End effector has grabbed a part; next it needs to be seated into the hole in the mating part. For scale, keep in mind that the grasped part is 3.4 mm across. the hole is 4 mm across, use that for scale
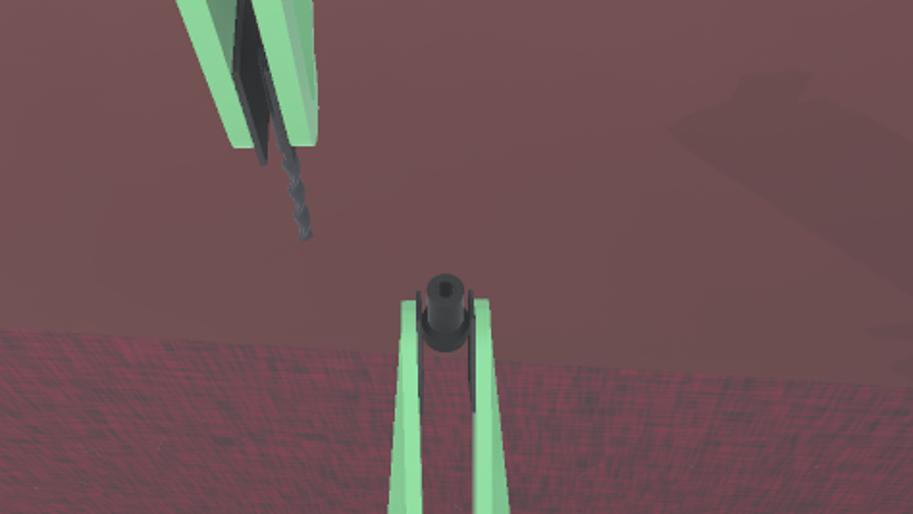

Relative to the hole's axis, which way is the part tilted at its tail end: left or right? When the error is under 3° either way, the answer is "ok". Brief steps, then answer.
Leading end at (305, 237)
20 mm back along its center line: (293, 179)
If it were straight, that would be at (292, 183)
The difference has a component of 1.6 px right
At about 5.45 px/mm, that's 1.6 / 5.45 = 0.3 mm
Its tail end leans asin(0.3 / 20) = 1° that way, so its leading end points left
=> ok
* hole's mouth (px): (445, 289)
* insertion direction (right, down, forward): [0.02, 0.44, 0.90]
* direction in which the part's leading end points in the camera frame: [0.01, 0.48, 0.88]
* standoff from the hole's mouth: 25.0 mm
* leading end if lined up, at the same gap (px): (445, 233)
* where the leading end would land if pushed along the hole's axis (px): (318, 292)
